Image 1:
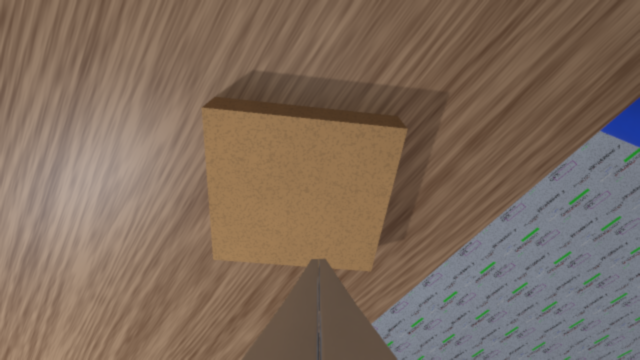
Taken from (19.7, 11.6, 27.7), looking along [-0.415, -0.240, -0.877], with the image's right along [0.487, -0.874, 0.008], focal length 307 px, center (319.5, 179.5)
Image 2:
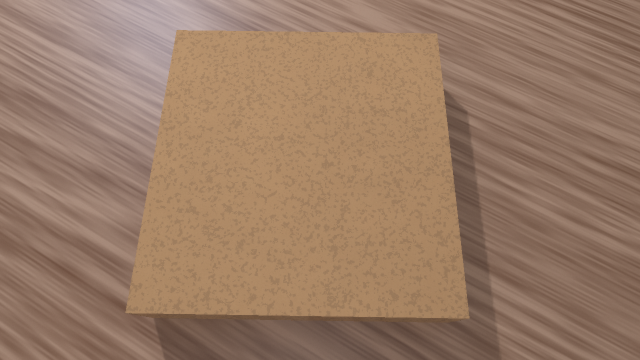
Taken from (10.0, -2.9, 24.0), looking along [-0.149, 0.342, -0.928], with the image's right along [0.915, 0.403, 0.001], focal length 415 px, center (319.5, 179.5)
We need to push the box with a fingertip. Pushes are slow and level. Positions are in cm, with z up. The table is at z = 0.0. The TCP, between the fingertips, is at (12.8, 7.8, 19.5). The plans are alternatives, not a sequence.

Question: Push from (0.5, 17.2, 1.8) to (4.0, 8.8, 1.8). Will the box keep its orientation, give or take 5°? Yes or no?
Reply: Yes

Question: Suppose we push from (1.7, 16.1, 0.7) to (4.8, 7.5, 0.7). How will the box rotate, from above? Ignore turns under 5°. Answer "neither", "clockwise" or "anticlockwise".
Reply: neither

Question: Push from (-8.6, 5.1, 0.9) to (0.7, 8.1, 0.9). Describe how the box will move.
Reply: It slides, and turns clockwise by about 10° (seen from above).

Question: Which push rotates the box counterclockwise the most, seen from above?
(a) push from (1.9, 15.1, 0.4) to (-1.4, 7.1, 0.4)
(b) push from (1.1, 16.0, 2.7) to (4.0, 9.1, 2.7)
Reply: (a)

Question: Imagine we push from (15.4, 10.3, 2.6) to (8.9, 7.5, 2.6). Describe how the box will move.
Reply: It slides along with almost no turn.

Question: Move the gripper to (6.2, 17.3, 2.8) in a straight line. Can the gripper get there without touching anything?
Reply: Yes
